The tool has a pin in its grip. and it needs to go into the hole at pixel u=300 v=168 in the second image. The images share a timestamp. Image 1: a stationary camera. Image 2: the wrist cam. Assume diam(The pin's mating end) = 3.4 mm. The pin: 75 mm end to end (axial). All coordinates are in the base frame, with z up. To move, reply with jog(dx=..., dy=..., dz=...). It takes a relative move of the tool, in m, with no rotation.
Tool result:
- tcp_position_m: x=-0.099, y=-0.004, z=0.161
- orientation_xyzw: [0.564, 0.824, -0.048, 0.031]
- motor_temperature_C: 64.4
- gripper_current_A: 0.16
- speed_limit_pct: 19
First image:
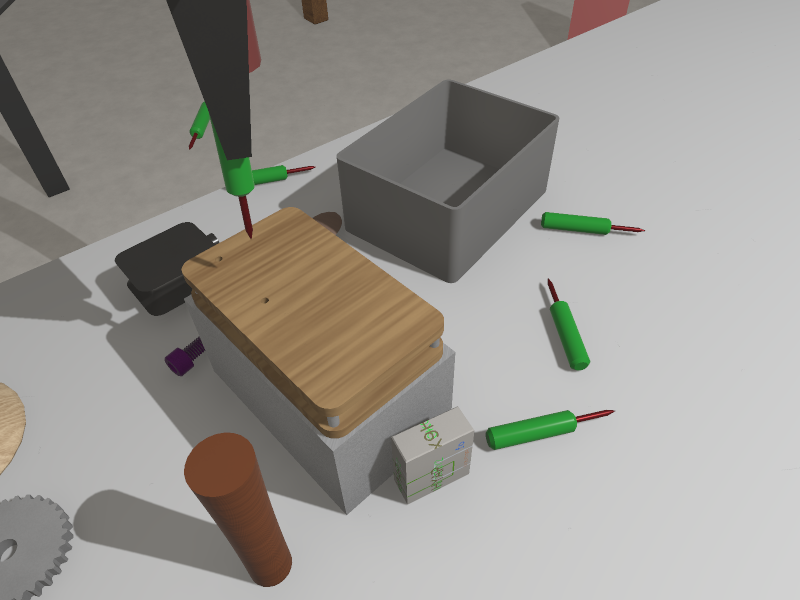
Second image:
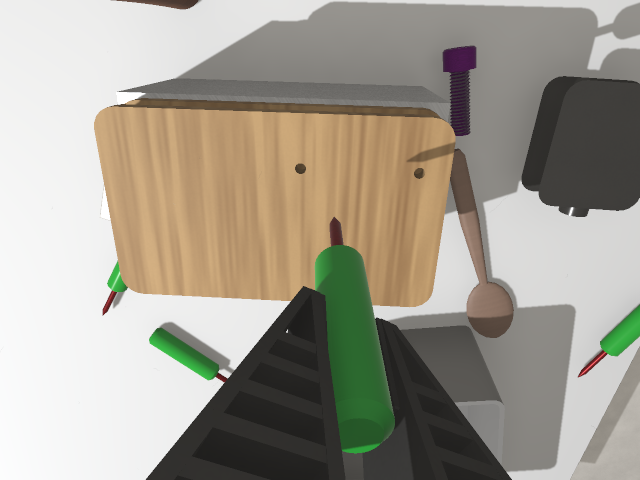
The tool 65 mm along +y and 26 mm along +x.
jog(dx=0.026, dy=0.065, dz=0.000)
